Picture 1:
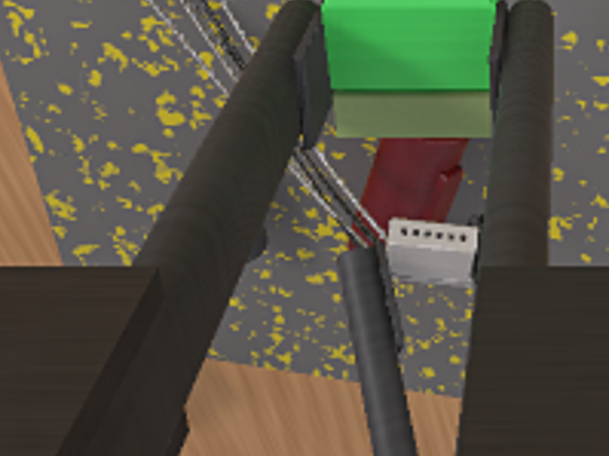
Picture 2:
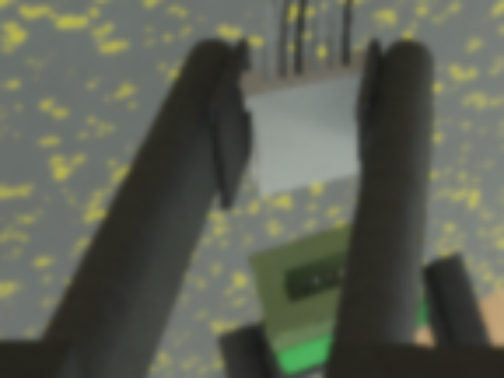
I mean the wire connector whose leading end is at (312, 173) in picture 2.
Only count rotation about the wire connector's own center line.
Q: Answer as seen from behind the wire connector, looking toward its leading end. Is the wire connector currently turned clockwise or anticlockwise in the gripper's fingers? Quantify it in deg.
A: Anticlockwise, 21 degrees

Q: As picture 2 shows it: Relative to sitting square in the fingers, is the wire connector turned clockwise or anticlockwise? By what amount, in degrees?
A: Anticlockwise, 21 degrees
